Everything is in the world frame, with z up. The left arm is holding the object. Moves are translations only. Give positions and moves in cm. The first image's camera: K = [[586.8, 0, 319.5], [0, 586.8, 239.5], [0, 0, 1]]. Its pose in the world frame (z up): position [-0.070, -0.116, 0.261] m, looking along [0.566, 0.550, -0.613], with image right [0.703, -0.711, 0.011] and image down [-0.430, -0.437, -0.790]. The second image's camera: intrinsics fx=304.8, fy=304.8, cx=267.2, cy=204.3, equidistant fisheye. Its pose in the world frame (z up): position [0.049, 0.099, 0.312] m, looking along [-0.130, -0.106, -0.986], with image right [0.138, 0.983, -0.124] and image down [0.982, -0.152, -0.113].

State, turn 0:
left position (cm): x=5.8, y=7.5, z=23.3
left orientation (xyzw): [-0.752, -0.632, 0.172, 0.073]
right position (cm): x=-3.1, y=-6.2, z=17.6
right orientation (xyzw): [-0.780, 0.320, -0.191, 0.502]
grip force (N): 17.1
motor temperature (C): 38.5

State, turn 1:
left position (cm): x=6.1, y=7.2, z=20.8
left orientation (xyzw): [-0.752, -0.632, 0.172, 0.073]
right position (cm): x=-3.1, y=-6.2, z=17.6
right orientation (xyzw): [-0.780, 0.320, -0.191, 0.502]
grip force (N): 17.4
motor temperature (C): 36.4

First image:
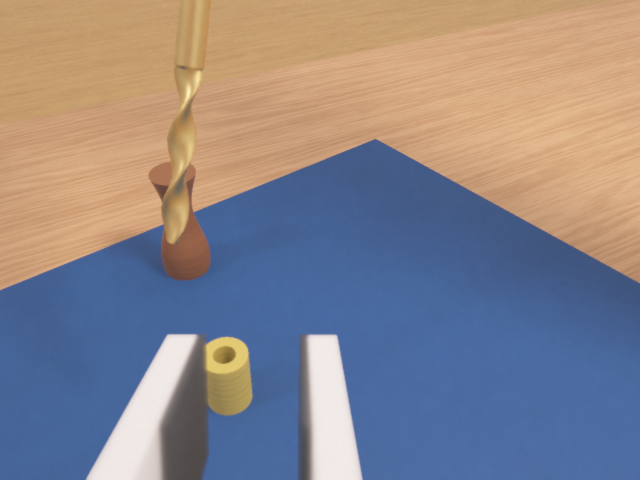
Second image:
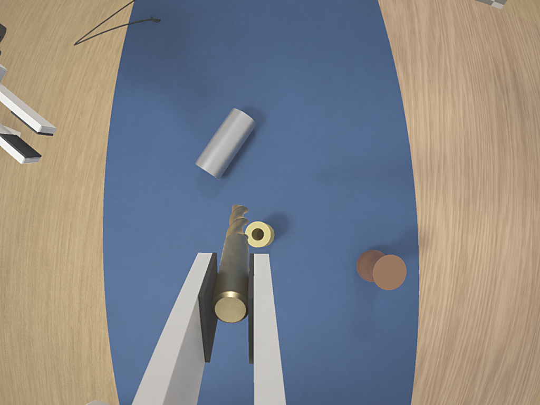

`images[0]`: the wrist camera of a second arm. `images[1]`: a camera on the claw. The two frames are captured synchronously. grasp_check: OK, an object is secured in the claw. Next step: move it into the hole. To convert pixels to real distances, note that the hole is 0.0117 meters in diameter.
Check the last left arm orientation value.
[-0.752, -0.632, 0.172, 0.073]
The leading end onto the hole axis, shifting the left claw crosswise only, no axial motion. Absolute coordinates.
x=7.6, y=6.9, z=20.8
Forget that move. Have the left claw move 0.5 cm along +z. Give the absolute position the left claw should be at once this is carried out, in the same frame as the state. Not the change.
x=6.1, y=7.2, z=21.3
